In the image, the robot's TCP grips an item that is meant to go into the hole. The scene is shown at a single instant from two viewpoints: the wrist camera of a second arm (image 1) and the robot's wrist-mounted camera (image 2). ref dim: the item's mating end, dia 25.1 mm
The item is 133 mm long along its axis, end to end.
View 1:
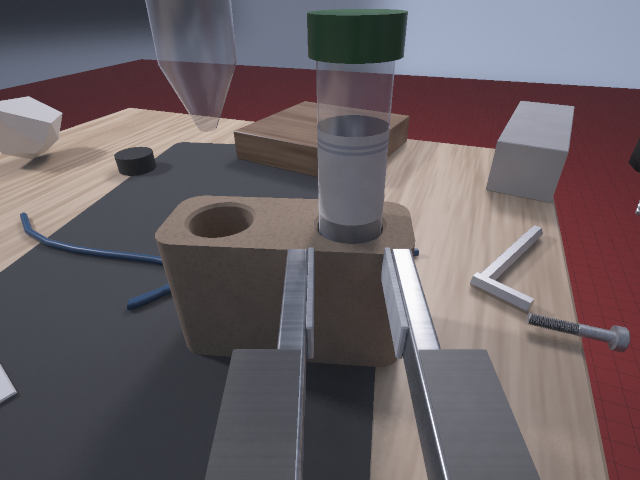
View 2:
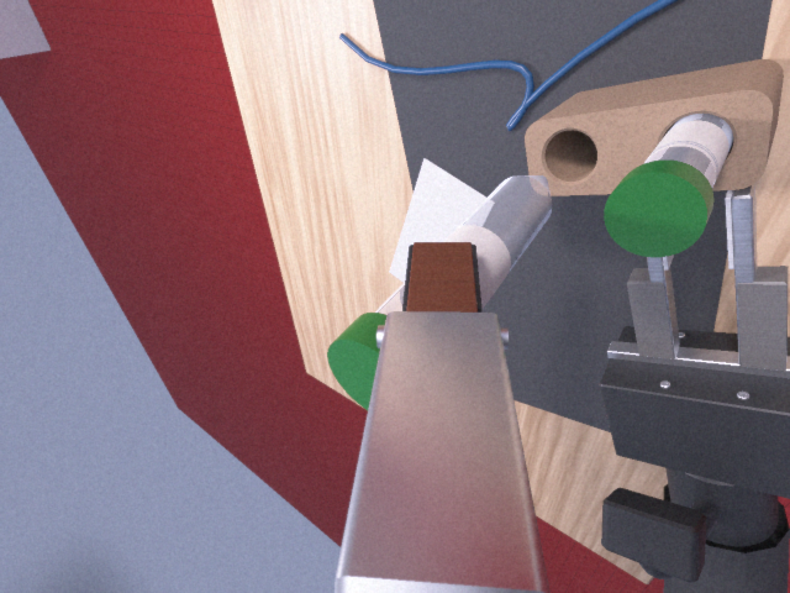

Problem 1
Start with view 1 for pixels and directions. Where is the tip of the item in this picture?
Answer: [207, 128]
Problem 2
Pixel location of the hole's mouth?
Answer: [220, 218]
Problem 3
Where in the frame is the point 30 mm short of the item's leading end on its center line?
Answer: [194, 37]
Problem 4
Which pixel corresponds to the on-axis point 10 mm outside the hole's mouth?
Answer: [217, 197]
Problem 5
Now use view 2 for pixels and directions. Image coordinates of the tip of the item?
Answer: [540, 181]
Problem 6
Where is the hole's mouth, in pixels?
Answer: [569, 157]
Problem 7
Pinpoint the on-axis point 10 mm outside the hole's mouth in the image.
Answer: [562, 164]
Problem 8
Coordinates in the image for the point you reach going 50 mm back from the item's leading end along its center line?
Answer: [496, 234]
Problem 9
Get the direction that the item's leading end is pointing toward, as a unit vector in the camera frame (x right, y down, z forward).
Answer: [0.55, -0.57, 0.61]
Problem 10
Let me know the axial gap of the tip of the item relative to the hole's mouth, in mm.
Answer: 37 mm
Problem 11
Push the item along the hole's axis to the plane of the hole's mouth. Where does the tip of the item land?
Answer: [570, 155]
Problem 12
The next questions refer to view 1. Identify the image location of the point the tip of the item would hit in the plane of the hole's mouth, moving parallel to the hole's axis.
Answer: [223, 217]
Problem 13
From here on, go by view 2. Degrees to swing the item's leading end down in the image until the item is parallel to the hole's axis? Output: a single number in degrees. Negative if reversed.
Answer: 2
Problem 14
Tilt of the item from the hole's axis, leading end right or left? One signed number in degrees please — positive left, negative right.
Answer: 4
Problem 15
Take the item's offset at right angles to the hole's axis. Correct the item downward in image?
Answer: Yes
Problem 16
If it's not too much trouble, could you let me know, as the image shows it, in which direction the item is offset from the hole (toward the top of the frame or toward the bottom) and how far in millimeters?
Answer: Toward the top of the frame, 1 mm
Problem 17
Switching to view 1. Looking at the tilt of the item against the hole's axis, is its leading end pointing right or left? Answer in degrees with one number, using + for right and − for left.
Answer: -1
